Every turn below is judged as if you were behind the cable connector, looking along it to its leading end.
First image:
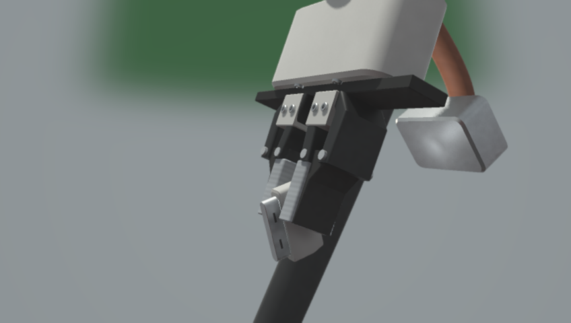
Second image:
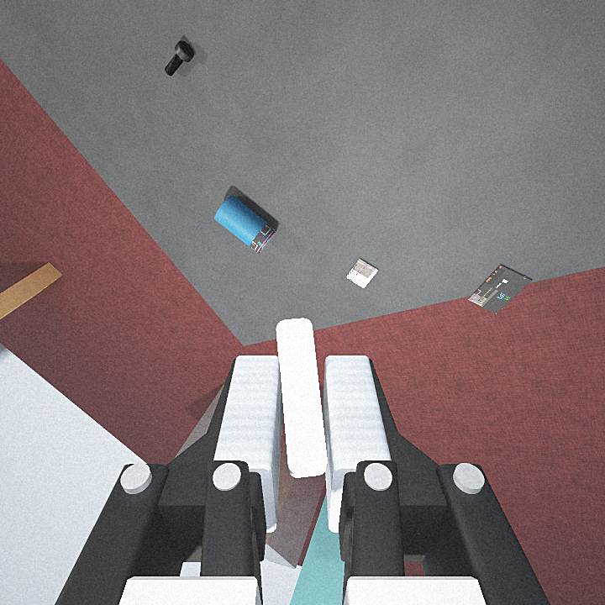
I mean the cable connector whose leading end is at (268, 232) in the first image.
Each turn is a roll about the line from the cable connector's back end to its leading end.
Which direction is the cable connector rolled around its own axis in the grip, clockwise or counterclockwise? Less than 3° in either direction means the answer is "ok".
counterclockwise
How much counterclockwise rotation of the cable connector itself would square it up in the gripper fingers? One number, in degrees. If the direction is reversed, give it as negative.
-6
